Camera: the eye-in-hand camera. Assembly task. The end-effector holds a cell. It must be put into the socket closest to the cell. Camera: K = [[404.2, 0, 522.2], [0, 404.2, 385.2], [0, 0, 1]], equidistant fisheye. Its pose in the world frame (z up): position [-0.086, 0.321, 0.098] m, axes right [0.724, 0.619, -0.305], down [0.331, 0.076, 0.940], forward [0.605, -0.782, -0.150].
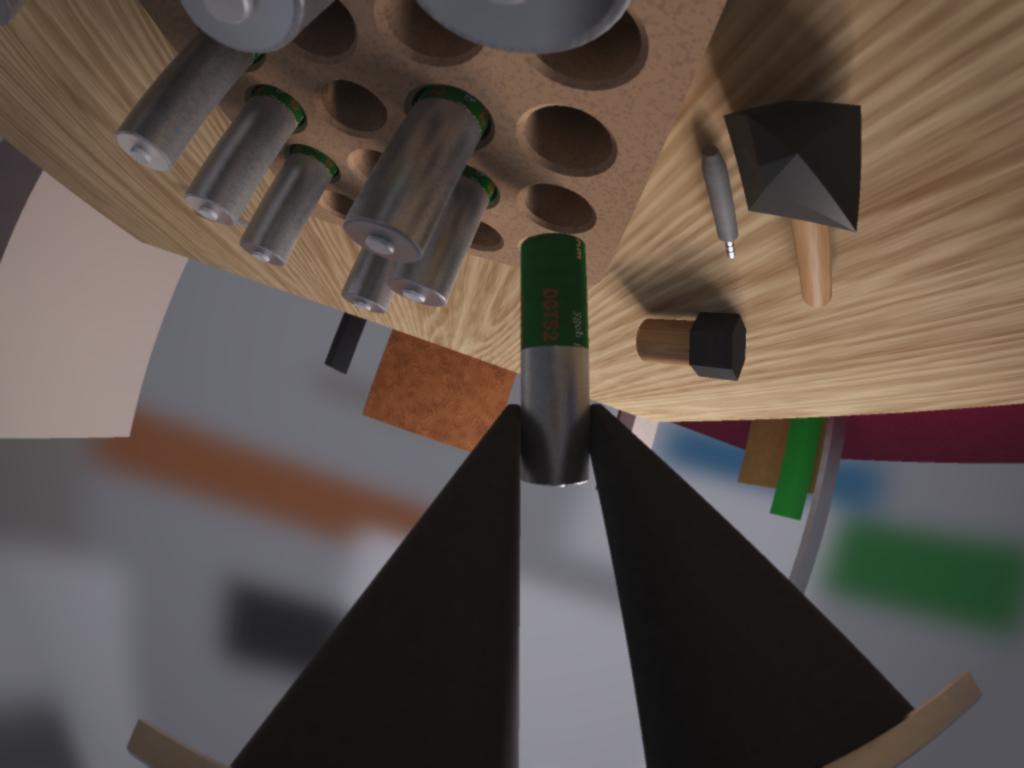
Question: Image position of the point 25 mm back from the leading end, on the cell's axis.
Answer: [554, 330]
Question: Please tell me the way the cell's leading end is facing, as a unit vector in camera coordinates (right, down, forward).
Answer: [0.00, -1.00, 0.07]
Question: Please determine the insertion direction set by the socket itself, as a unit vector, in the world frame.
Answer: [0.00, 0.00, -1.00]
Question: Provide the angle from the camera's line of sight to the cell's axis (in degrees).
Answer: 66°
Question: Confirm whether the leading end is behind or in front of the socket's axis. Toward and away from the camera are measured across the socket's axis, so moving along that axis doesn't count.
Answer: Behind
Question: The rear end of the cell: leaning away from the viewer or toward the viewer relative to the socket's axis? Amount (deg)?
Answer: Away, 4°
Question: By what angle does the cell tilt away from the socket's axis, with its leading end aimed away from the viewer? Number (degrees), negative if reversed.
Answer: -4
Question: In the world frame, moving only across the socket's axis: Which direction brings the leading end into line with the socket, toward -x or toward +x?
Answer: -x
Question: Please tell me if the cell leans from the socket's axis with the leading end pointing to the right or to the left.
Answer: Left
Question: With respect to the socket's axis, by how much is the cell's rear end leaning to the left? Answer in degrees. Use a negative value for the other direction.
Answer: -18
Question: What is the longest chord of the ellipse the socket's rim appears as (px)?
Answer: 72 px
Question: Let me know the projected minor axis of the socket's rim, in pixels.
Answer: 39 px
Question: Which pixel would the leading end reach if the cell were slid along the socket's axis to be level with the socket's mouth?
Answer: [562, 217]
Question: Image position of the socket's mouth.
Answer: [556, 210]
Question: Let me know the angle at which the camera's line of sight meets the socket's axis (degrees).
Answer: 56°
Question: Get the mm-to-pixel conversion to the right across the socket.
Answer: 3.5
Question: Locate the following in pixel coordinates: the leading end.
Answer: [553, 245]
